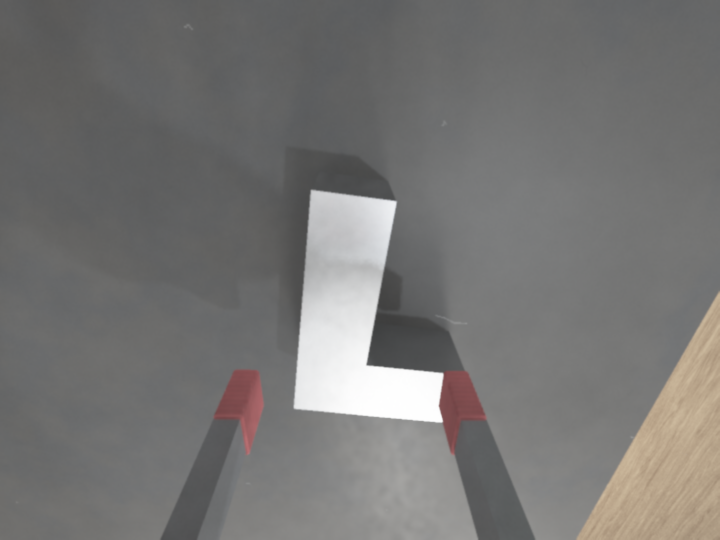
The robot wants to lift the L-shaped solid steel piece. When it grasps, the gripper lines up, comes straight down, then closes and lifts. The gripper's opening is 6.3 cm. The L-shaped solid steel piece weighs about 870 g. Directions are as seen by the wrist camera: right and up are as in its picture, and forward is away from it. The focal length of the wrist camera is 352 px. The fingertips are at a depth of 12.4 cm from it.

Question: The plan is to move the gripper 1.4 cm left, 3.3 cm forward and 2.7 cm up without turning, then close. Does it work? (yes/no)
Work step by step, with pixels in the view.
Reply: Open fingertips: (251, 302) and (392, 304)
Their height above the table: 0.5 cm
Way in: clear.
The fingers overlap it by 2.6 cm from their tips.
Width at the pads: 2.7 cm
Once gripped, the pads press on it head-on.
Weight: about 870 g
Center of mass: (361, 322), 1.0 cm horizontally from the middle of where it's gripped
The pads can hold that.
Answer: yes
